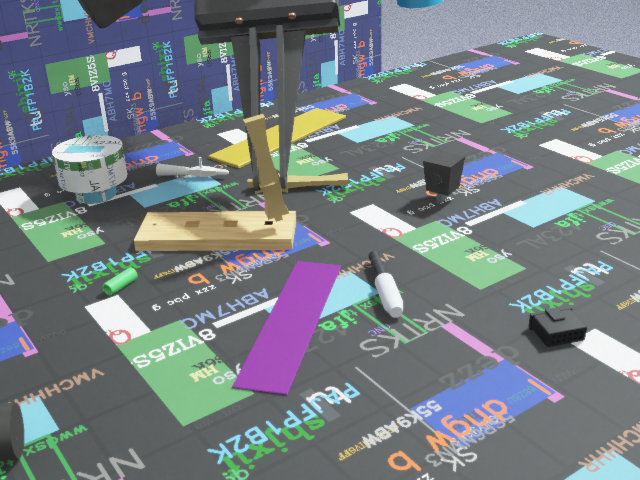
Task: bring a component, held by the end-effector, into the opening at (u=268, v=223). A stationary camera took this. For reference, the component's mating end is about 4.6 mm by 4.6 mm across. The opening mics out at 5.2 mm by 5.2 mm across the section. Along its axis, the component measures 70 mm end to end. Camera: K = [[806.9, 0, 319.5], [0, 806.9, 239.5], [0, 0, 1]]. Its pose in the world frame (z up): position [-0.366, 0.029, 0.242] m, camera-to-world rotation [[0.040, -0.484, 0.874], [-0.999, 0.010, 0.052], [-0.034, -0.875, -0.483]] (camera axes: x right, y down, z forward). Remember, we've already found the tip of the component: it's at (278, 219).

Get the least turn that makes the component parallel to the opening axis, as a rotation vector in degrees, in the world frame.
[8, 7, 0]
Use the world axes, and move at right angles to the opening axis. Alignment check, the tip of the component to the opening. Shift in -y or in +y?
+y
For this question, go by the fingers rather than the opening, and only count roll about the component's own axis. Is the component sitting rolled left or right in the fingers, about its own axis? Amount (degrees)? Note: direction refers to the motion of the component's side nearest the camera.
Can't tell exactly from this view: probably between 36° left and 27° right. I'd look again from closer, or from another side.
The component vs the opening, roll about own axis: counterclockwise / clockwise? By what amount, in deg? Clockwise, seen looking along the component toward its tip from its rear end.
Can't tell exactly from this view: probably between 3° clockwise and 59° counterclockwise. I'd look again from closer, or from another side.
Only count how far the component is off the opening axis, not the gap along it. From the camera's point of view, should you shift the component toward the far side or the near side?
The far side
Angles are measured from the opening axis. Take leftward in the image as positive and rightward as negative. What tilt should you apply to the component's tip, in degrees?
8°
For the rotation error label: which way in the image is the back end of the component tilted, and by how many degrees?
Left, 8°
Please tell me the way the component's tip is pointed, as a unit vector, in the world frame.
[0.12, -0.13, -0.98]
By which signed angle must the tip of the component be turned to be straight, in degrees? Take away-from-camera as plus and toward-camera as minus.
-6°
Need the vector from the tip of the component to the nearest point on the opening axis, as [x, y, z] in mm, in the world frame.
[6.4, 7.2, 0.0]
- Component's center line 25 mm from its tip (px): (270, 185)
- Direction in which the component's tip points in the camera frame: [0.17, 0.80, 0.58]
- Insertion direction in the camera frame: [0.03, 0.87, 0.48]
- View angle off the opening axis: 62°
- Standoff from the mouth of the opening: 6 mm
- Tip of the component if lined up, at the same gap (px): (268, 214)
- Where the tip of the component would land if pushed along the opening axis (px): (279, 227)
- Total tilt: 10°
